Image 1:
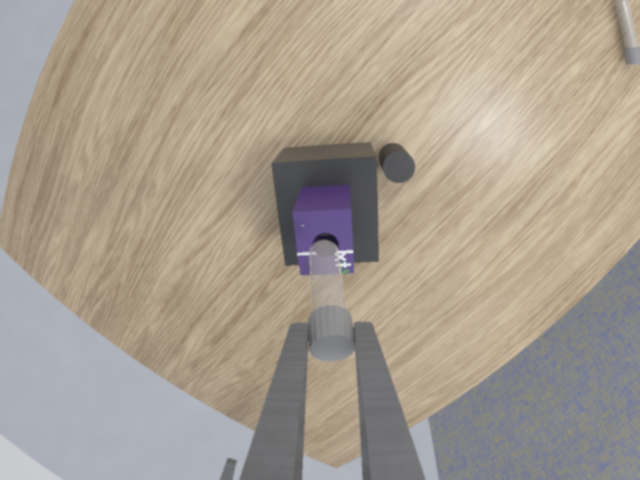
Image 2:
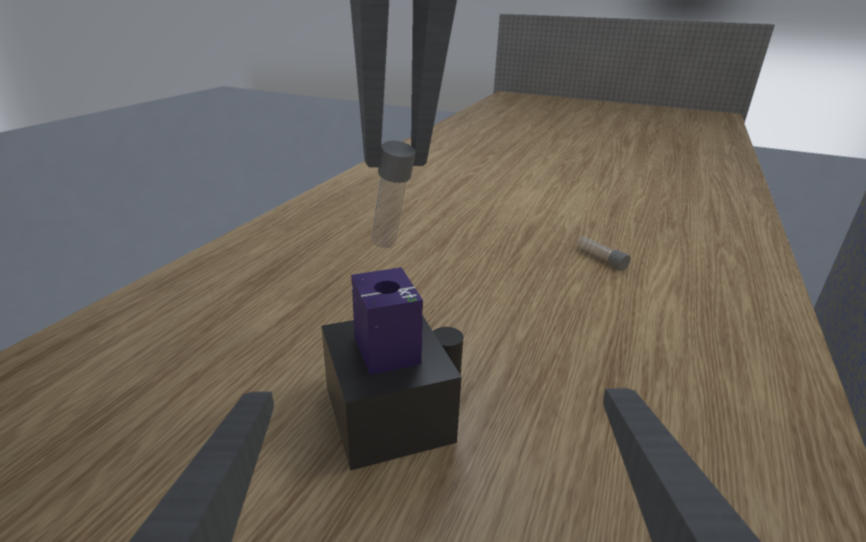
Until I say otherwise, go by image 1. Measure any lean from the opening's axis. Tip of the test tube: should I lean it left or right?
Right.
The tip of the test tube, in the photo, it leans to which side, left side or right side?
left
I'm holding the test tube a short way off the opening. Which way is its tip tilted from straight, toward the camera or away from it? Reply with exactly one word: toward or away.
toward
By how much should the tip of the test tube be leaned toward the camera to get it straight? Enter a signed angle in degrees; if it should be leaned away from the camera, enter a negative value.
-11.6°
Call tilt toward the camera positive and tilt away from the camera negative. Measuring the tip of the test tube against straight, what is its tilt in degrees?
+11.6°
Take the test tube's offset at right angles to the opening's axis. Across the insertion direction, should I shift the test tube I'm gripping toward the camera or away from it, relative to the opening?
I should shift it away from the camera.
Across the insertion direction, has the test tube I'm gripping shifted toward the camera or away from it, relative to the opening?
It has shifted toward the camera.
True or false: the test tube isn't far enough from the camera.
True
